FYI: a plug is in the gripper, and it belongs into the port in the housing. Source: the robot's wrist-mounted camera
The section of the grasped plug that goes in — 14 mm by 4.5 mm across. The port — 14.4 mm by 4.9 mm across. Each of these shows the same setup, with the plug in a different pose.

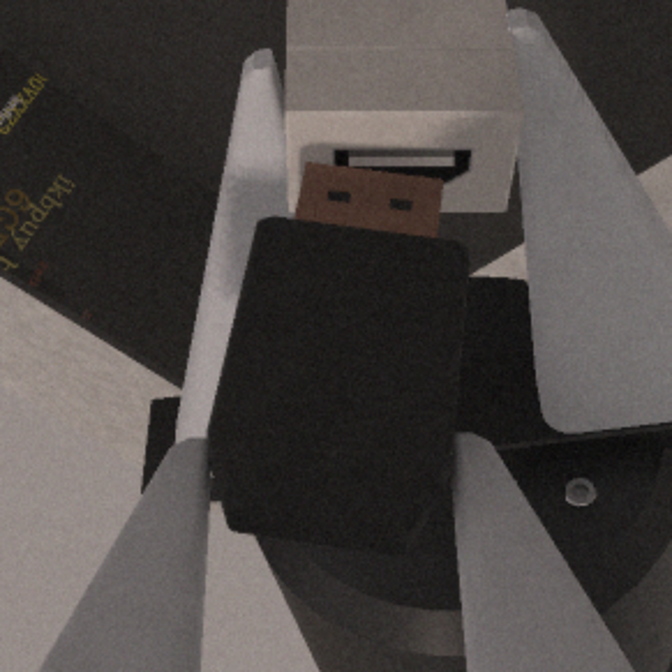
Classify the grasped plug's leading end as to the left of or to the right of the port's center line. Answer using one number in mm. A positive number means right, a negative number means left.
-3.0
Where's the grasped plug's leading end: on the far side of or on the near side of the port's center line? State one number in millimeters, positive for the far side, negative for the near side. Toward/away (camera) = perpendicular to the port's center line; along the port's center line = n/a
-1.8
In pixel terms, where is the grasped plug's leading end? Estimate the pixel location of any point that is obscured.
[373, 184]
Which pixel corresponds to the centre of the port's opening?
[401, 166]
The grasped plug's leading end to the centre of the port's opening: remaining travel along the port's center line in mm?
4.0 mm

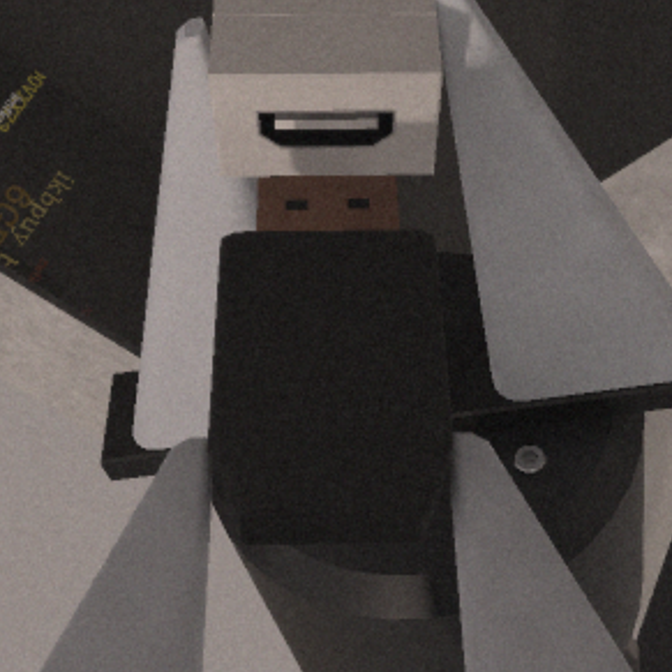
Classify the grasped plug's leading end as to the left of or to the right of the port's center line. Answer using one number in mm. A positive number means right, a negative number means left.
0.0
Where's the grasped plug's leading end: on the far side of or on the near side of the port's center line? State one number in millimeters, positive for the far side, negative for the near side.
0.0
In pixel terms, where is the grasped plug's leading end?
[327, 189]
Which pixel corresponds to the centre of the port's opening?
[326, 129]
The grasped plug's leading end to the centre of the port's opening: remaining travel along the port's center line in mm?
9.0 mm

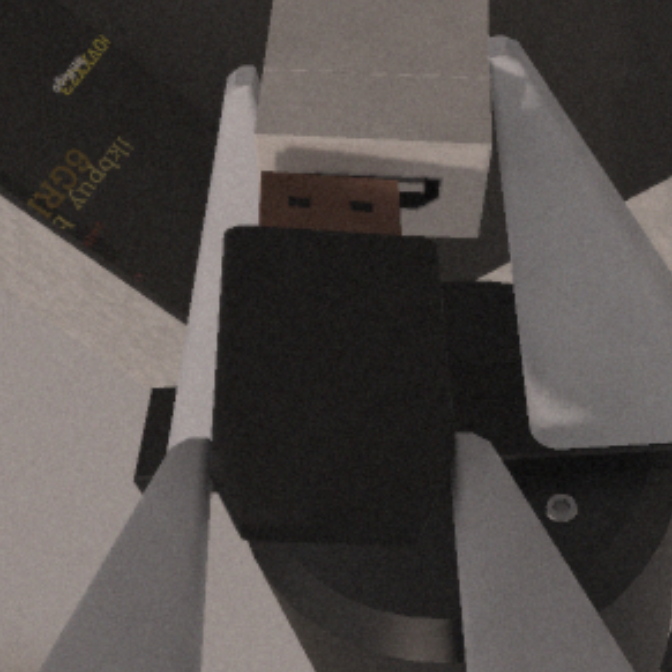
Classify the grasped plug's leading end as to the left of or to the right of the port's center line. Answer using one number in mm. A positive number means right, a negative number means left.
-4.6
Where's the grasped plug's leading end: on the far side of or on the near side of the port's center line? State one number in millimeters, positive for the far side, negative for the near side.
-2.7
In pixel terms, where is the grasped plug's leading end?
[327, 189]
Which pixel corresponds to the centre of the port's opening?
[371, 191]
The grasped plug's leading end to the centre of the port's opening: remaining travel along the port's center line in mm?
2.7 mm
